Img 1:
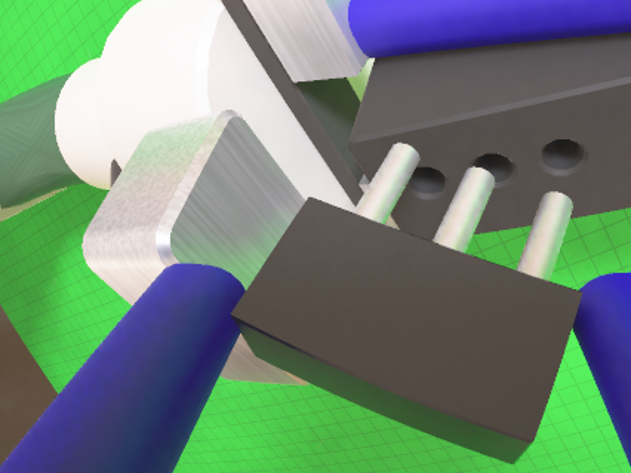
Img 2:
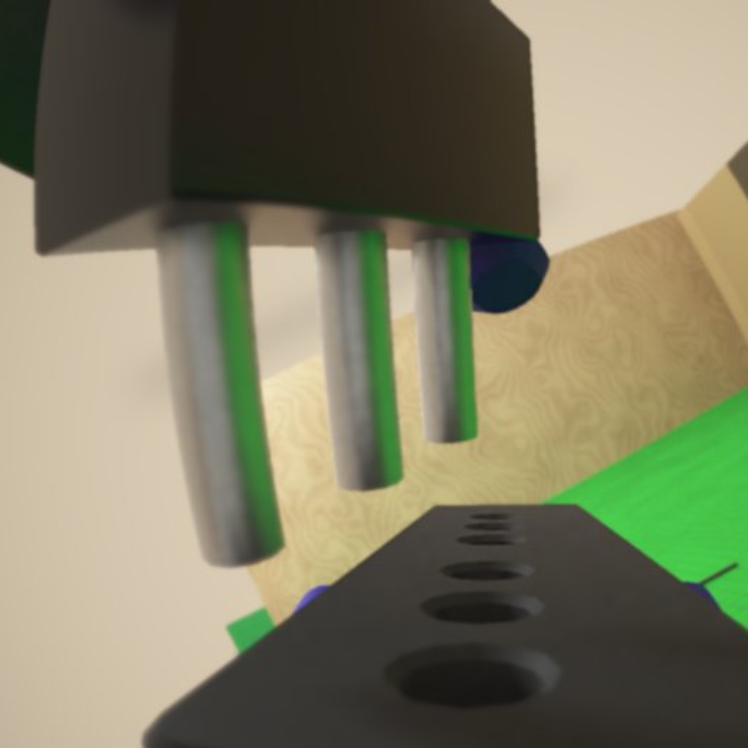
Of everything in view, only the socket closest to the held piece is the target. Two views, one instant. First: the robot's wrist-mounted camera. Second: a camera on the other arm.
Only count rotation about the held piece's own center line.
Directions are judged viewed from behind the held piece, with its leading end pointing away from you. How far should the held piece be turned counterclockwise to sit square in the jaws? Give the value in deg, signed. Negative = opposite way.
-1
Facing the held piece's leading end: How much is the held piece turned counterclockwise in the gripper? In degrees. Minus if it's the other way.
-1
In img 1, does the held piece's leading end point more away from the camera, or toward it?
away
